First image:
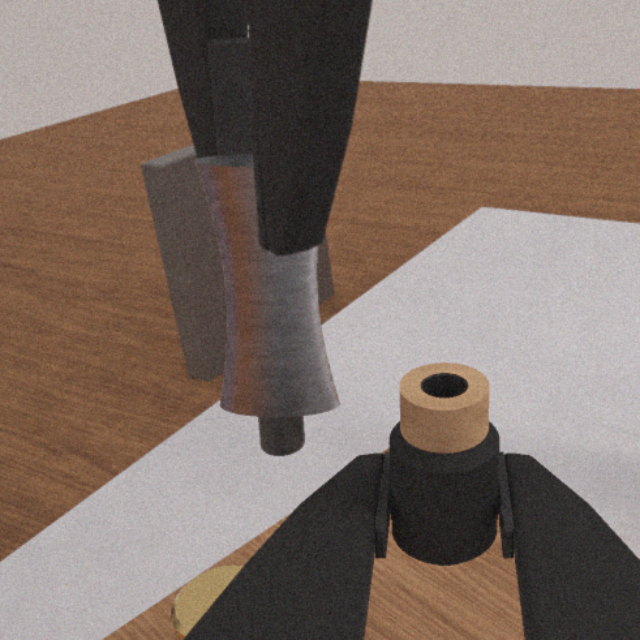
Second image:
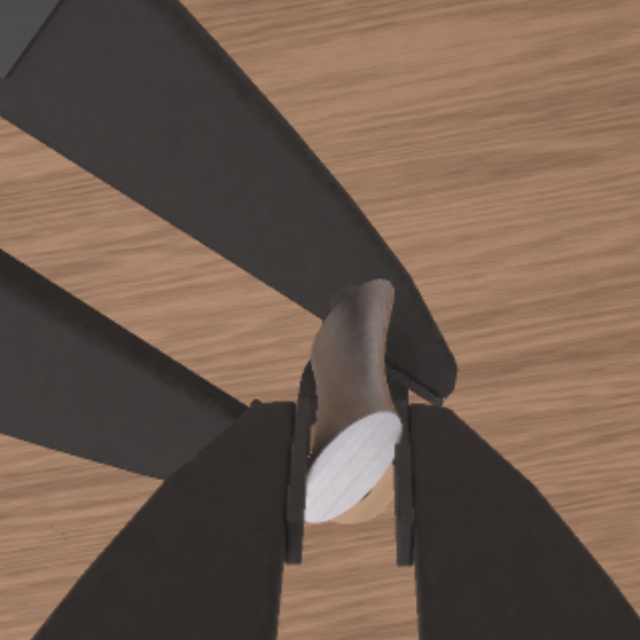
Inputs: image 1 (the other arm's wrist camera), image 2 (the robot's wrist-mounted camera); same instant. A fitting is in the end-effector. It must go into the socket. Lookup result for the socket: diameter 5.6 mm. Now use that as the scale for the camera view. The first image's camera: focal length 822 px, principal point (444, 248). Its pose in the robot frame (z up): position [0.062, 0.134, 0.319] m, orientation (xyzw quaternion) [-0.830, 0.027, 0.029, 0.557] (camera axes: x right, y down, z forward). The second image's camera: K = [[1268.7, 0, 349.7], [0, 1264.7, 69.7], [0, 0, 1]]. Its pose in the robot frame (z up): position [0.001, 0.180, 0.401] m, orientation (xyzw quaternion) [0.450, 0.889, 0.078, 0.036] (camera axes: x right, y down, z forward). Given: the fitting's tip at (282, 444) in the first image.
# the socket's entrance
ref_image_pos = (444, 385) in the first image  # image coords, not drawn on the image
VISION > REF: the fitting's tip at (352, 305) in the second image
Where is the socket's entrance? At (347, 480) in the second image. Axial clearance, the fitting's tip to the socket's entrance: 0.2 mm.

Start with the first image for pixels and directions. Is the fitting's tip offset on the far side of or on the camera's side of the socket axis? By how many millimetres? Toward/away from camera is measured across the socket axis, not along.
Camera's side, 11 mm
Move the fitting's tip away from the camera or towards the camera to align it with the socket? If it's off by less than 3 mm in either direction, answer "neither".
Away
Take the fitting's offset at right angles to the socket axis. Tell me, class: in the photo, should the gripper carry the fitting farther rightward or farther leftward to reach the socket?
It should carry it farther rightward.
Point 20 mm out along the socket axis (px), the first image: (444, 236)
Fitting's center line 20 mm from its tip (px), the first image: (270, 277)
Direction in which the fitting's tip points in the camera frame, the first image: [0.00, 0.94, 0.34]
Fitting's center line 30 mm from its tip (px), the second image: (349, 453)
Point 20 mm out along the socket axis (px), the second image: (339, 589)
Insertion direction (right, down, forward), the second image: [0.04, -0.24, 0.97]
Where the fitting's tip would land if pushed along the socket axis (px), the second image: (352, 304)
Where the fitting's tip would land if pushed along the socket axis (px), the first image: (283, 446)
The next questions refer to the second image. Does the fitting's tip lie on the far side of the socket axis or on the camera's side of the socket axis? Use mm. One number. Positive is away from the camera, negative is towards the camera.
-22
